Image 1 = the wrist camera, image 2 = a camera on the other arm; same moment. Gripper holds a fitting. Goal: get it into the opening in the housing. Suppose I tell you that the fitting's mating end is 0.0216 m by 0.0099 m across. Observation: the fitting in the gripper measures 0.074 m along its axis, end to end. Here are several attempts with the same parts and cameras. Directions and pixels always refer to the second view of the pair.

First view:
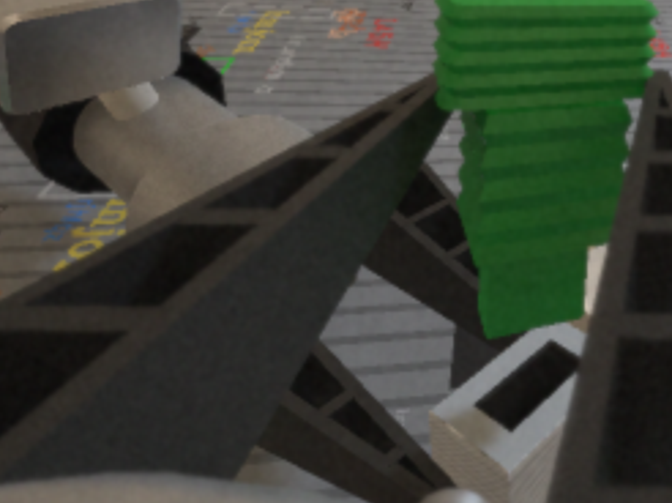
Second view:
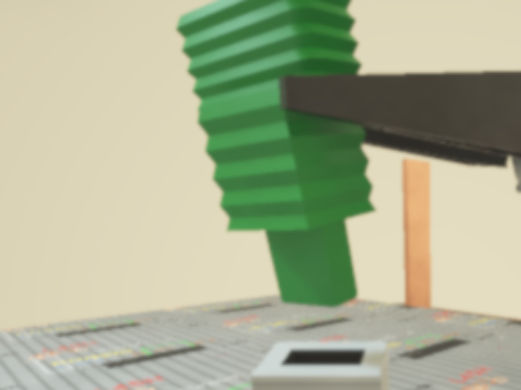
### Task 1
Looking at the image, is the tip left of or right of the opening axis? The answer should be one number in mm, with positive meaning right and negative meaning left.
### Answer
0.0

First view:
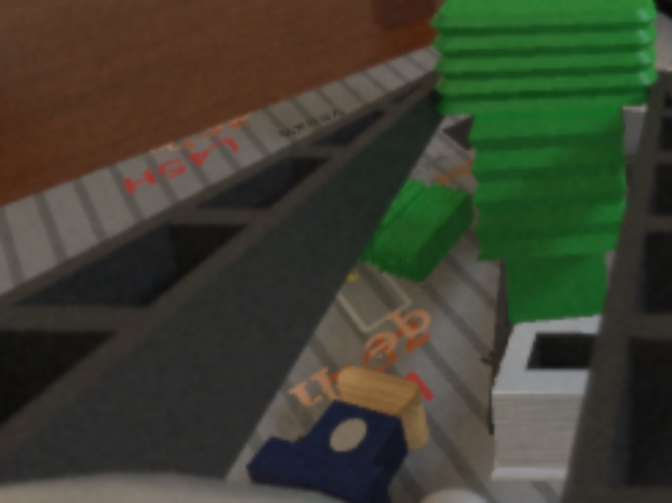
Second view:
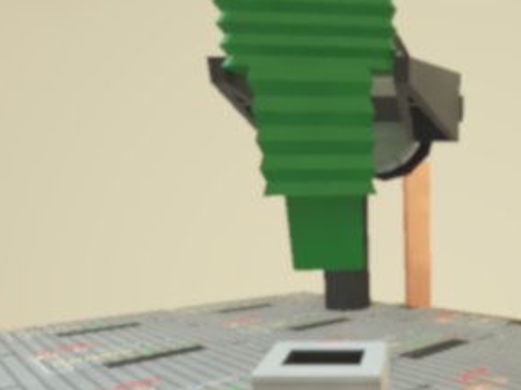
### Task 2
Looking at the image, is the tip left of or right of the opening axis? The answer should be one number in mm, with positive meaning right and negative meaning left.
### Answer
3.8
